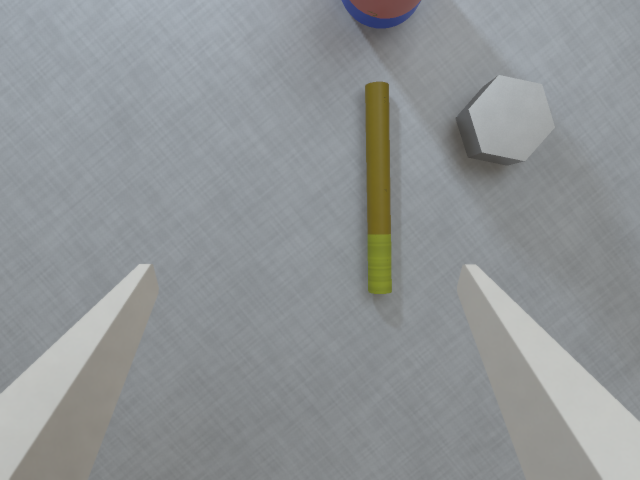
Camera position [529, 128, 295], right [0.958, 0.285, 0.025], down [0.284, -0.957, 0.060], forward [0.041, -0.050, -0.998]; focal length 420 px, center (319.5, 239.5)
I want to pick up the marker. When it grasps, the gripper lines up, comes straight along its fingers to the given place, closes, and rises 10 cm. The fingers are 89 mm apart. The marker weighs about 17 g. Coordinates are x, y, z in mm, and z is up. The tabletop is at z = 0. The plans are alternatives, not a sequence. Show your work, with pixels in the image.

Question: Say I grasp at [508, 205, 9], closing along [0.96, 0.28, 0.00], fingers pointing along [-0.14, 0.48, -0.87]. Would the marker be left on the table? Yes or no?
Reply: Open fingertips: [245, 94] and [378, 95]
Their height above the table: 9 mm
Way in: a finger hits the marker at [379, 106].
Answer: Yes

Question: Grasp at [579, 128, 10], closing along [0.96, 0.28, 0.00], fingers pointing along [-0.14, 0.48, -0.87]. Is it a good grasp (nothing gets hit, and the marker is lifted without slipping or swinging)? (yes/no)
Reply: Open fingertips: [314, 236] and [444, 236]
Their height above the table: 10 mm
Way in: clear.
The fingers overlap it by 10 mm from their tips.
Width at the pads: 15 mm
Once gripped, the pads press on it about 5° from head-on.
Weight: about 17 g
Center of mass: [378, 190]
The pads can hold that.
Answer: yes

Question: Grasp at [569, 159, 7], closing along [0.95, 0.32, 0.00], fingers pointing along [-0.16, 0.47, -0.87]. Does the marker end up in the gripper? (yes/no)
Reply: Open fingertips: [313, 190] and [442, 185]
Their height above the table: 7 mm
Way in: clear.
The fingers overlap it by 14 mm from their tips.
Width at the pads: 15 mm
Once gripped, the pads press on it head-on.
Weight: about 17 g
Center of mass: [378, 190]
The pads can hold that.
Answer: yes

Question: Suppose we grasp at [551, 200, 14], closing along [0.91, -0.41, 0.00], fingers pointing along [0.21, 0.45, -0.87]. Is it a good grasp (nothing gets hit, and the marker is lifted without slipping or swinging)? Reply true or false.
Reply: Open fingertips: [321, 73] and [421, 164]
Their height above the table: 14 mm
Way in: clear.
The fingers overlap it by 6 mm from their tips.
They meet a corner or a slope.
That's too steep for friction to hold.
Answer: false

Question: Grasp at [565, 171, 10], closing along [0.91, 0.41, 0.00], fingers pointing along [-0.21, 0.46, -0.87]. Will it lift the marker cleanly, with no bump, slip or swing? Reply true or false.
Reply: Open fingertips: [312, 177] and [442, 160]
Their height above the table: 10 mm
Way in: clear.
The fingers overlap it by 10 mm from their tips.
Width at the pads: 16 mm
Once gripped, the pads press on it about 10° from head-on.
Weight: about 17 g
Center of mass: [378, 190]
The pads can hold that.
Answer: true
